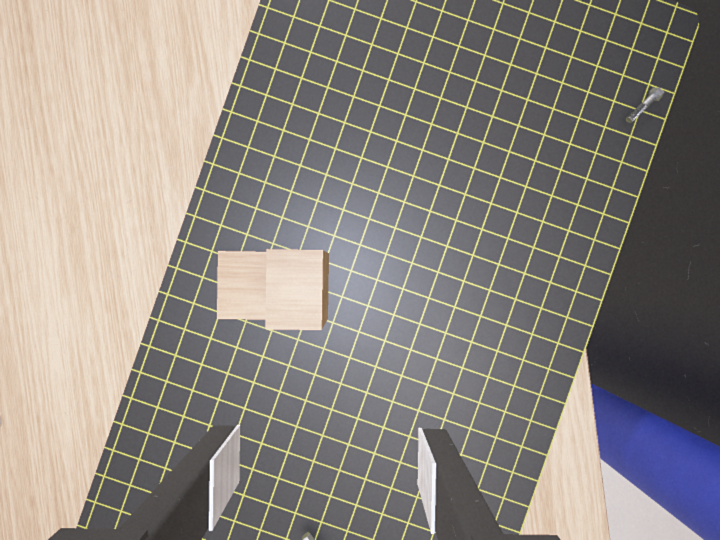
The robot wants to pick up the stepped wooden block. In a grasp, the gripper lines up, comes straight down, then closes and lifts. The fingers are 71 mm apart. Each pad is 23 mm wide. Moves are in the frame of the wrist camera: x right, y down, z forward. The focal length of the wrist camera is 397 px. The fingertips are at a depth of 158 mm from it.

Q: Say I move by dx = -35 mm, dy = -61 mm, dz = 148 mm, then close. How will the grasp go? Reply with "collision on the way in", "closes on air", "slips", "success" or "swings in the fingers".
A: success
